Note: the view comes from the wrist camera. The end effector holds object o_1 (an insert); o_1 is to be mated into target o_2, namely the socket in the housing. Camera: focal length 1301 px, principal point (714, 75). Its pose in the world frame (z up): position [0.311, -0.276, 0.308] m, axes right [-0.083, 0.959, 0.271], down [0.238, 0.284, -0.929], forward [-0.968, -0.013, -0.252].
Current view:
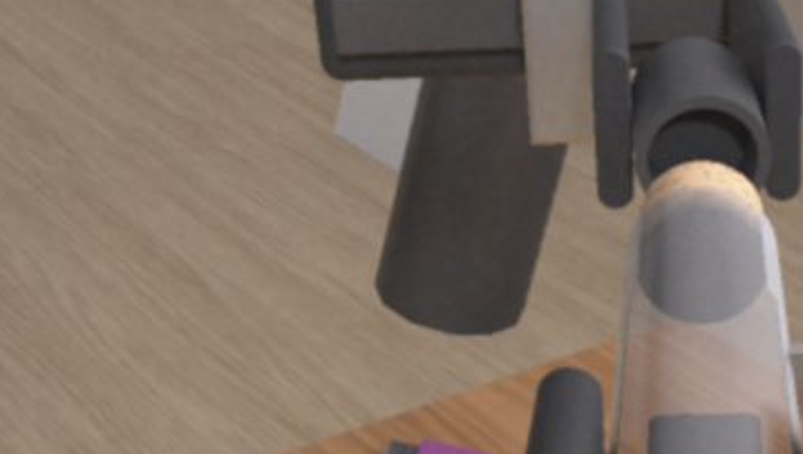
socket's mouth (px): (703, 159)
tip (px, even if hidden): (701, 214)
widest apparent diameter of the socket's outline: 112 px
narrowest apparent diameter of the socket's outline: 101 px
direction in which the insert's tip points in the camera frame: [-0.02, -0.36, 0.93]
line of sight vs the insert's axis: 27 degrees
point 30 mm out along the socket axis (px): (724, 270)
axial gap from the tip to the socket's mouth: 25.6 mm
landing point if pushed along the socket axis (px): (686, 127)
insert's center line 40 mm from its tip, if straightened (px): (738, 428)

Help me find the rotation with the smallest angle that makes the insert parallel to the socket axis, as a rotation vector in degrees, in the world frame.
[1, -2, 4]

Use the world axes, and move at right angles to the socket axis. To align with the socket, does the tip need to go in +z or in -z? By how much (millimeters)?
-z, 3.9 mm

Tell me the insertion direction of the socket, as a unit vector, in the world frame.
[-0.98, -0.20, 0.07]

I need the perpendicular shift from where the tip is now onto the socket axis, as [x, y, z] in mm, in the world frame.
[-0.9, 3.4, -3.9]

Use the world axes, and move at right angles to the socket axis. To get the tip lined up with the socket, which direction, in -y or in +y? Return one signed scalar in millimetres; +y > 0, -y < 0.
3.4

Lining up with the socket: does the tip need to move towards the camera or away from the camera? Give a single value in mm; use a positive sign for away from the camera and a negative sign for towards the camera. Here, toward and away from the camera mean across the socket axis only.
5.1

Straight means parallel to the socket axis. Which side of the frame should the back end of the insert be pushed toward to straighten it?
Right
